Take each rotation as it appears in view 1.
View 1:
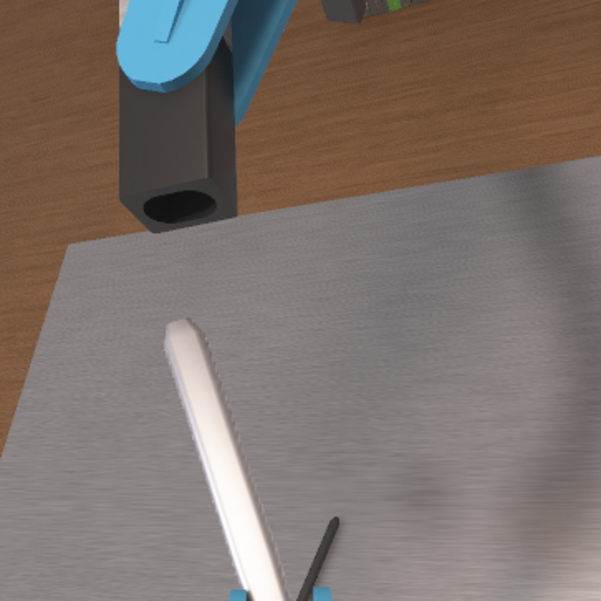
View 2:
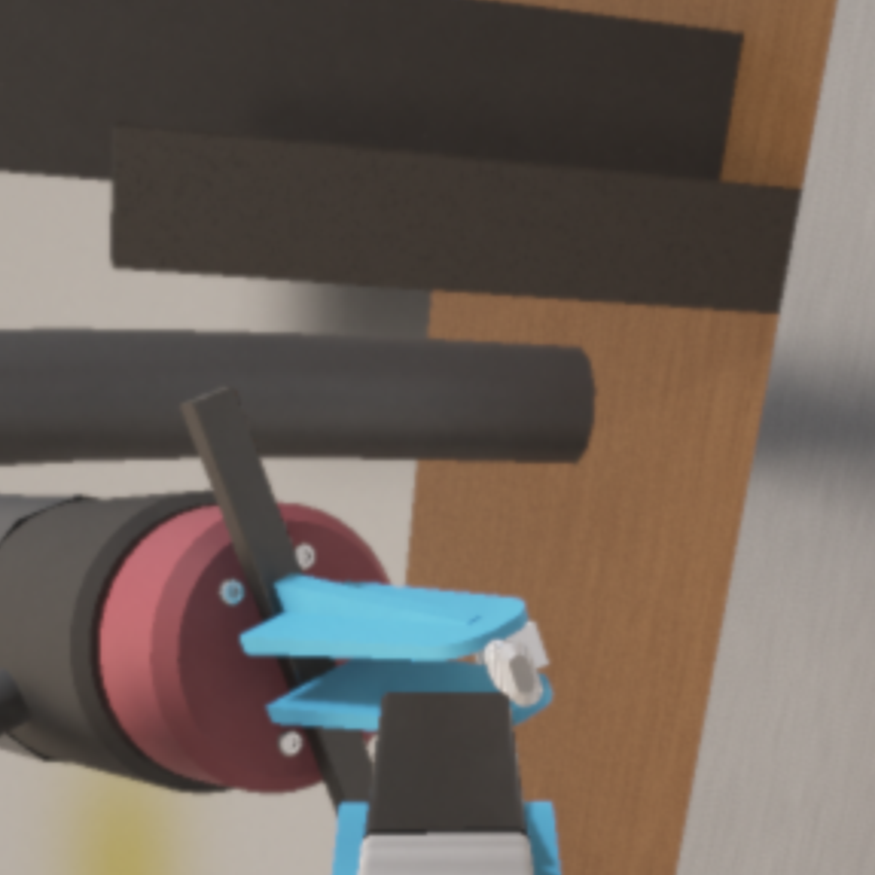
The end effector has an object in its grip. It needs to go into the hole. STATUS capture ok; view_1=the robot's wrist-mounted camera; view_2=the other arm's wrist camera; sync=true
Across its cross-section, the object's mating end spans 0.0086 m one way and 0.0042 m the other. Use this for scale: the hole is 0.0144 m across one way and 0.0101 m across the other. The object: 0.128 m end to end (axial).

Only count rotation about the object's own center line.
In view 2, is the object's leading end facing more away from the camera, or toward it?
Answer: toward
